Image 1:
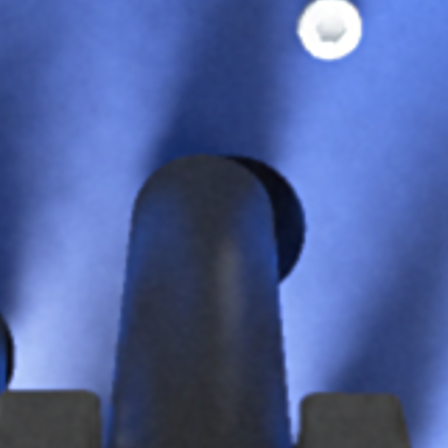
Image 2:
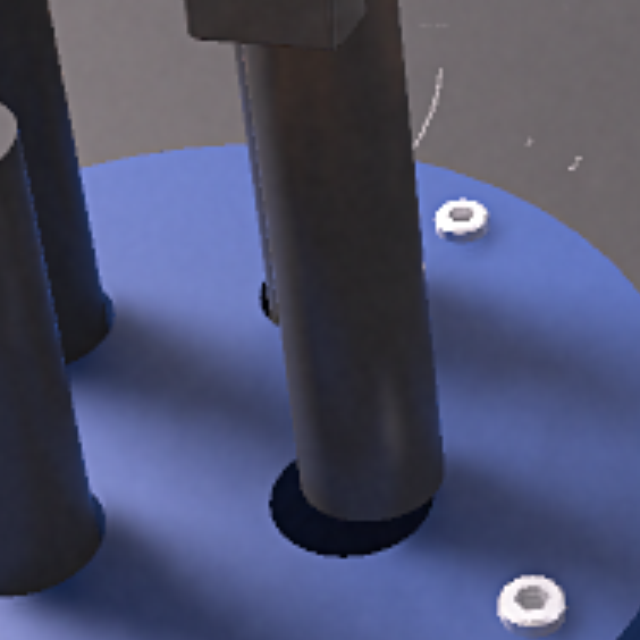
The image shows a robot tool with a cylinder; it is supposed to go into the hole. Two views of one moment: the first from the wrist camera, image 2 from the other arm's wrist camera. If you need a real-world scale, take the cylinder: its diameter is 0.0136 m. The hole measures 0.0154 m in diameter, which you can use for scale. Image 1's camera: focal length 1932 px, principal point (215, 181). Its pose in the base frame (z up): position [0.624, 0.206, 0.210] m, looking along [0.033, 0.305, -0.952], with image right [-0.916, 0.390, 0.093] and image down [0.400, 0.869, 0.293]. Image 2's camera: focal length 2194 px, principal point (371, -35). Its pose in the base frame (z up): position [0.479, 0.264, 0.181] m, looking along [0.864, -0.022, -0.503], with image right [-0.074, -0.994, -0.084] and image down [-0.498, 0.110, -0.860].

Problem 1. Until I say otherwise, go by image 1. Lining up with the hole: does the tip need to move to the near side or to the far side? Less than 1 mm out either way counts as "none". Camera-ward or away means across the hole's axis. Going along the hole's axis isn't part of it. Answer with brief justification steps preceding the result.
Image 1: tip at (202, 221), hole at (226, 231)
Image 2: tip at (372, 474), hole at (351, 496)
Let g be the gap along the axis, d the offset away from image 1's camera, and s the offset to the right in image 1
s ≈ -2.0 mm
In image 1 it looks -1.6 mm out along the axis: 0.33 g + 0.94 d + 0.02 s = -1.6
In image 2 it looks 1.8 mm out along the axis: 0.72 g + 0.1 d - 0.68 s = 1.8
Solving: g = 0.9 mm, d = -2.0 mm
Answer: Far side
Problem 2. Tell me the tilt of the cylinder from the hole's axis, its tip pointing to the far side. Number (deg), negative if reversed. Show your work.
If it were straight, the cylinder would be seen about 19° from end-on
It's seen about 21° from end-on
Its rear end leans 21 - 19 = 2° to the far side, so its tip points to the near side
Answer: -2
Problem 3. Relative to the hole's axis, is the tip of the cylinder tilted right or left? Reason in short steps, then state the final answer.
Tip at (202, 221)
30 mm back along its center line: (200, 353)
If it were straight, that would be at (234, 337)
The difference has a component of 36.7 px left
At about 12.39 px/mm, that's 36.7 / 12.39 = 3.0 mm
Its rear end leans asin(3.0 / 30) = 6° that way, so its tip points right
Answer: Right
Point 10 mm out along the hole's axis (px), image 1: (237, 266)
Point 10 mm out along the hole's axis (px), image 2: (341, 415)
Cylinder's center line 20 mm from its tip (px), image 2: (351, 294)
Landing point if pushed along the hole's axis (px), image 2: (373, 480)
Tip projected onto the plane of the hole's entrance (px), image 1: (201, 219)
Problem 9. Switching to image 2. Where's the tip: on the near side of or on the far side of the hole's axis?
Far side
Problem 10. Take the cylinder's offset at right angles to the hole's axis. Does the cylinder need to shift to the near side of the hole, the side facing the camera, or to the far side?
near
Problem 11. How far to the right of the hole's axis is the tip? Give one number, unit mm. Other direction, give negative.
2.2
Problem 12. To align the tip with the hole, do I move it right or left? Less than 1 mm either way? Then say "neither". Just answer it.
Left
